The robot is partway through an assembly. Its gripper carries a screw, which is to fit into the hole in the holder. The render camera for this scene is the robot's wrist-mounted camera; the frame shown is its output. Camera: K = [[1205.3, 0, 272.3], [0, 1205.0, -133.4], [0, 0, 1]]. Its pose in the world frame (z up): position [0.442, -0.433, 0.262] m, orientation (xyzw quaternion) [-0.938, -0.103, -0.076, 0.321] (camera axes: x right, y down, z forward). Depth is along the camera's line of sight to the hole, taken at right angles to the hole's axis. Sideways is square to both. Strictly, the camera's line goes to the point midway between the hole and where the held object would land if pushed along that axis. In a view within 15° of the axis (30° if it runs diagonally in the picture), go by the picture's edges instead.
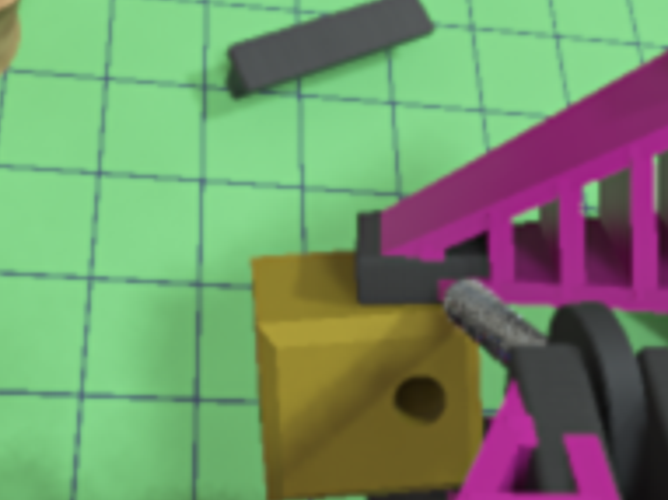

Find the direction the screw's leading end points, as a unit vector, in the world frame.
[-0.09, 0.53, -0.84]
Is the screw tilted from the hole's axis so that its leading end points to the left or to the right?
left
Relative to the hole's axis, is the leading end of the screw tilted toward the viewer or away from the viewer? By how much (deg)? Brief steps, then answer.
Leading end at (464, 301)
30 mm back along its center line: (562, 384)
If it were straight, that would be at (527, 428)
The difference has a component of 23.5 px toward the viewer
At about 9.1 px/mm, that's 23.5 / 9.1 = 2.6 mm
Its back end leans asin(2.6 / 30) = 5° that way, so its leading end points away from the viewer
Answer: away, 5 degrees
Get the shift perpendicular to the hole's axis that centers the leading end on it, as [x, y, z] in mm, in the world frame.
[-1.9, -11.0, -9.9]
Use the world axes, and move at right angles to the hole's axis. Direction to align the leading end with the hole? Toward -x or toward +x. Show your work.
Move to the right ≈ -10.3 mm, along [0.80, 0.44, 0.40]
Move away from the viewer ≈ 10.7 mm, along [0.59, -0.60, -0.54]
x: -10.3 × 0.8 + 10.7 × 0.59 = -1.9 mm
Answer: -x
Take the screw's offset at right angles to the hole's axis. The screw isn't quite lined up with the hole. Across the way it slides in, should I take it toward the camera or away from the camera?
away
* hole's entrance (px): (419, 401)
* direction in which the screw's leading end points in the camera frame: [-0.18, 0.07, 0.98]
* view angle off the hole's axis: 30 degrees
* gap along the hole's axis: 1.1 mm
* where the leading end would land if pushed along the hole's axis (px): (462, 297)
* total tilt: 11 degrees
